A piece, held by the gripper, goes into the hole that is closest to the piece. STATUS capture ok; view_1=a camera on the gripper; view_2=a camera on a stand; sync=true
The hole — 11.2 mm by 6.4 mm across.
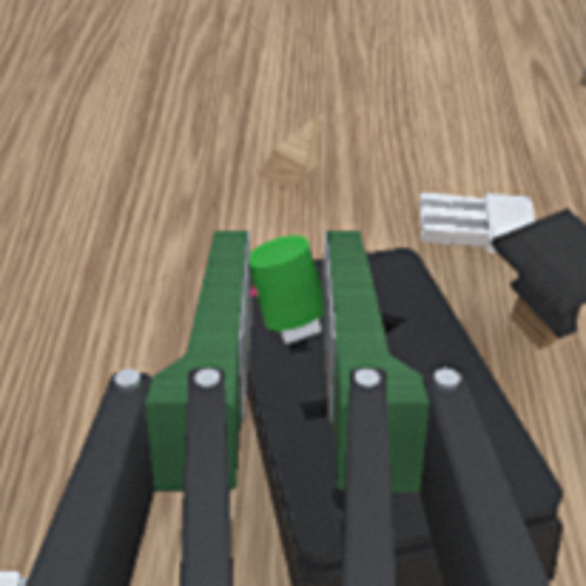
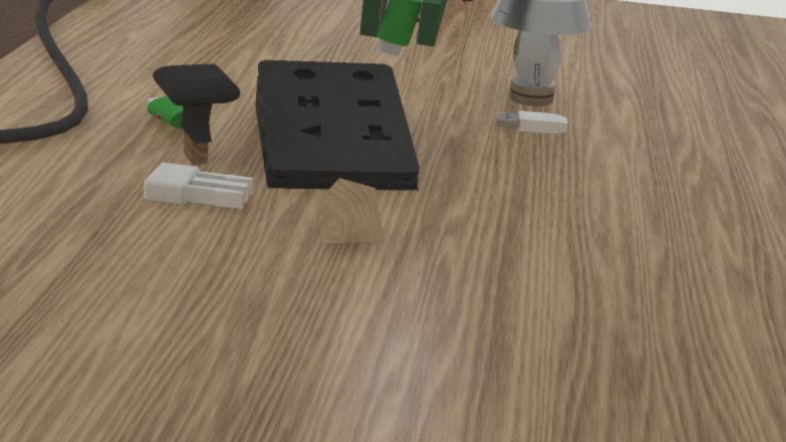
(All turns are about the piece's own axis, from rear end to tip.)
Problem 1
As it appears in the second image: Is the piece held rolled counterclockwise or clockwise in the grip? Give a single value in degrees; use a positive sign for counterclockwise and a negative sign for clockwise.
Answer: 15
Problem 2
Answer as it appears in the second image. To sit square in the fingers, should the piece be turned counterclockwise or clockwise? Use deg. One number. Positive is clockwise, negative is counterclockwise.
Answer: 15
